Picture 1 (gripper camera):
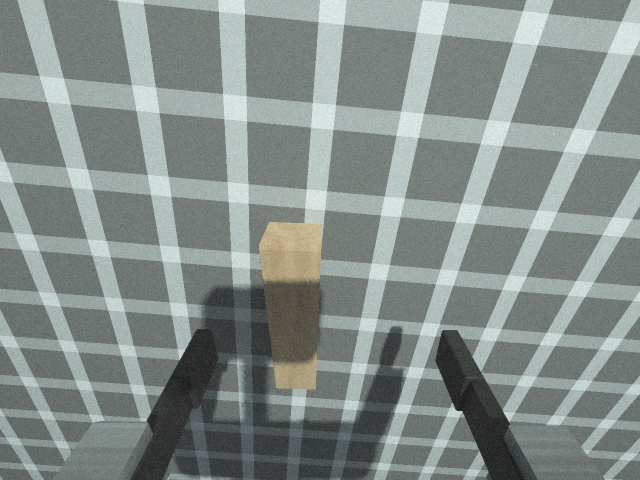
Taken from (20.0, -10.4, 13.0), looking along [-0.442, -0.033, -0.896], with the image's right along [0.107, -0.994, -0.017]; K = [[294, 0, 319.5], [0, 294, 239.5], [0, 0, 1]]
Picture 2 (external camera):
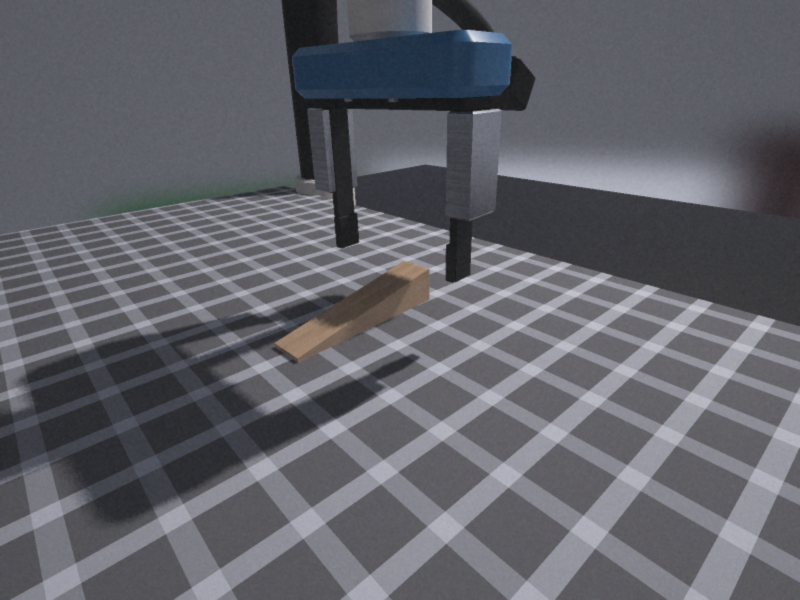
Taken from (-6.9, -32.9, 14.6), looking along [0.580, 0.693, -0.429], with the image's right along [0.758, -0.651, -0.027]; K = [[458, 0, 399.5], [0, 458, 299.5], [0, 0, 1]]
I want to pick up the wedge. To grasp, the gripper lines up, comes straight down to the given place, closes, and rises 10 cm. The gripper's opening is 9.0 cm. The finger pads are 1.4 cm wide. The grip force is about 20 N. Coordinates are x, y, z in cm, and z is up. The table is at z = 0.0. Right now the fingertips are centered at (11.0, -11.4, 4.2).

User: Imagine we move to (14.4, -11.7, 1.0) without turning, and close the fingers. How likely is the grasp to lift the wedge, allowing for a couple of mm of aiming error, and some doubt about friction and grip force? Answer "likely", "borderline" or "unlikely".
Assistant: likely
